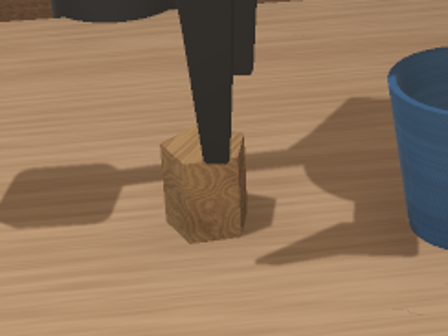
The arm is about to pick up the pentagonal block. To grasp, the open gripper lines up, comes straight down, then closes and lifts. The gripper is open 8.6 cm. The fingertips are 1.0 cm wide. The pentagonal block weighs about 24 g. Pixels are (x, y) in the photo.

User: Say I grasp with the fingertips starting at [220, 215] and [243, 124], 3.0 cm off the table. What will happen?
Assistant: It's held firmly, and lifts cleanly.
